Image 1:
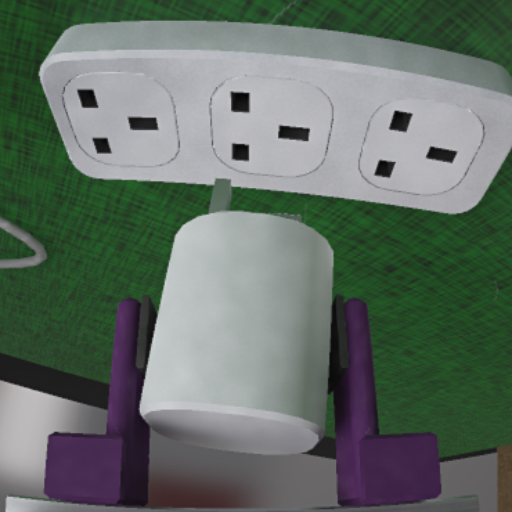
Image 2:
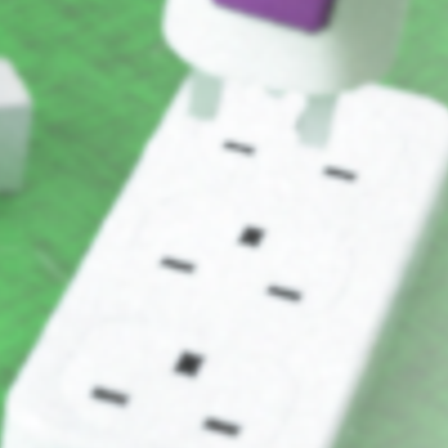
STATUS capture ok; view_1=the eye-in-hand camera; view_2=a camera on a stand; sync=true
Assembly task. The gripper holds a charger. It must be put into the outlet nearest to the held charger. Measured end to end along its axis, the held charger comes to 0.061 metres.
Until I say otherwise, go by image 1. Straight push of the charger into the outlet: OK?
Yes. It's lined up and straight, so push it straight in.

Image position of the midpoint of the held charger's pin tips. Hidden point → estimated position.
(259, 214)

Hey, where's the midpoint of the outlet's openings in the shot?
(270, 131)

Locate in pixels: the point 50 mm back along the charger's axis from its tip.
(237, 390)

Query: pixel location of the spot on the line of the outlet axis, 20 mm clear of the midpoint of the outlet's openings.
(264, 176)

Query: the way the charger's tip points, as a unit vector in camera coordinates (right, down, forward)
[0.12, -0.90, 0.42]

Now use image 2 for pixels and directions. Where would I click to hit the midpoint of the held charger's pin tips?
(268, 108)

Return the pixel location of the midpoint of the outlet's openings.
(242, 255)

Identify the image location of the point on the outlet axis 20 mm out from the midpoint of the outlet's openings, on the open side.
(258, 171)

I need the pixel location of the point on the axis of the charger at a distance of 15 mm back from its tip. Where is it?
(281, 42)

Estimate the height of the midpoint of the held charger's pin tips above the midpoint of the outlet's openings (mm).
34 mm

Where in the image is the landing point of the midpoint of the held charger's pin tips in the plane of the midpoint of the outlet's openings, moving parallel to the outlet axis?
(242, 255)

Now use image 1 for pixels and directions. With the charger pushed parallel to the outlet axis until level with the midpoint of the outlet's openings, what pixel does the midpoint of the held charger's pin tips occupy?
(269, 130)
